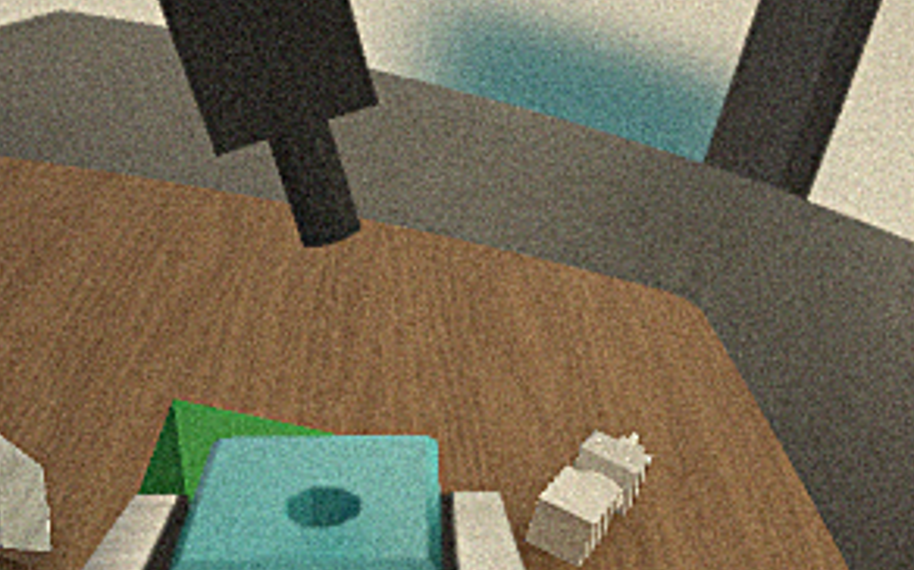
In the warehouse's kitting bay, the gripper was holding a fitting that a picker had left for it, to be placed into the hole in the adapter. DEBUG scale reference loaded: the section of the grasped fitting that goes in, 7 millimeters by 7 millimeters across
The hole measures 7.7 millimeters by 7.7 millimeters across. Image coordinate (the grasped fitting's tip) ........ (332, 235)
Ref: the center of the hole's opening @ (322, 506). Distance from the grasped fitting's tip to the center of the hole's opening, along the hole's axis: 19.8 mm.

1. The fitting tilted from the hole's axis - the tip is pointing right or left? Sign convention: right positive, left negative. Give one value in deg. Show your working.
Tip at (332, 235)
20 mm back along its center line: (279, 73)
If it were straight, that would be at (327, 65)
The difference has a component of 48.4 px left
At about 9.13 px/mm, that's 48.4 / 9.13 = 5.3 mm
Its back end leans asin(5.3 / 20) = 15° that way, so its tip points right
Answer: 15
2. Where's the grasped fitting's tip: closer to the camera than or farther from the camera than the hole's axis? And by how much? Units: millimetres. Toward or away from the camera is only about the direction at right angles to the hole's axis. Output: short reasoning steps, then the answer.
Tip at (332, 235), hole at (322, 506)
Gap along the axis ≈ 19.8 mm
Pushed straight in, it lands at (338, 390)
Its miss has a component of 113.9 px farther from the camera
Scale that way ≈ 4.08 px/mm
Offset = 113.9 / 4.08 = 27.9 mm
Answer: 27.9 mm farther
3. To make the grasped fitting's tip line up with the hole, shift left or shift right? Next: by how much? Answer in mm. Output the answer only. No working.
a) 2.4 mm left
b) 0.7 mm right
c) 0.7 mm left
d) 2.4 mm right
a
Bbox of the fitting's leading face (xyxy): [303, 224, 362, 248]
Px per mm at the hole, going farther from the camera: 5.1
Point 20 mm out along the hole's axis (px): (312, 318)
